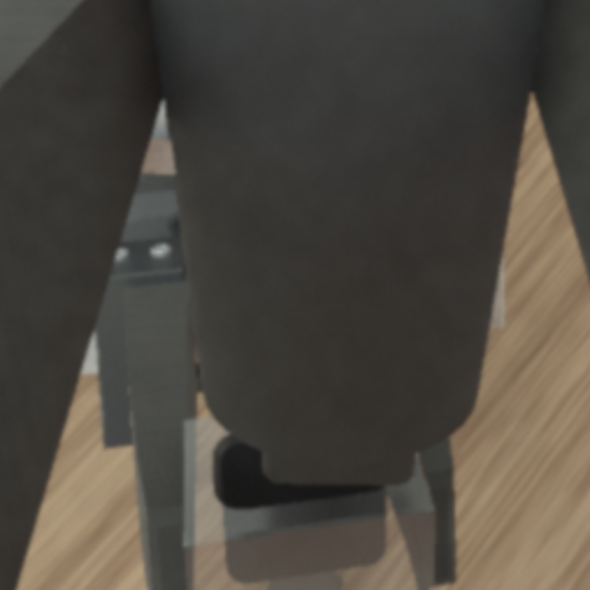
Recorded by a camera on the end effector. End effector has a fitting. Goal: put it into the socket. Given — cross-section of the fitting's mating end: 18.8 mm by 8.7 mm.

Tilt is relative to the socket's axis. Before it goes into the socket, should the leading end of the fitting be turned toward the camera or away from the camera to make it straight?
toward

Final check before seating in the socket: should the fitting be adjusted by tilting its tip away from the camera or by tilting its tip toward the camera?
It should be adjusted by tilting its tip 12° toward the camera.

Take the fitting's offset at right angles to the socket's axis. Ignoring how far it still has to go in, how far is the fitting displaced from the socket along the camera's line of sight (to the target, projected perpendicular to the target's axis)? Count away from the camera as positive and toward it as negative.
-3.7 mm

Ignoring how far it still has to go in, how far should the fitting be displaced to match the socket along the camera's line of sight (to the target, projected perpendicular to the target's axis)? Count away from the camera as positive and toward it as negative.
+3.7 mm

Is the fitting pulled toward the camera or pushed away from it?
pulled

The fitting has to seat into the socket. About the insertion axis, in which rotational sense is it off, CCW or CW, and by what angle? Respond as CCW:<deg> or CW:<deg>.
CW:9

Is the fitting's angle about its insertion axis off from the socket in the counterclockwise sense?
No.

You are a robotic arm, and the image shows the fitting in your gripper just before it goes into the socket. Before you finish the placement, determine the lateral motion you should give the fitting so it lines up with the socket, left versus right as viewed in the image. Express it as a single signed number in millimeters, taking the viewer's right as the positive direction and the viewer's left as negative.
-4.7 mm

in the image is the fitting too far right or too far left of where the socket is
too far right

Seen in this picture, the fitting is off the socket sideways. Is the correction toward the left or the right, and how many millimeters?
Toward the left, 4.7 mm
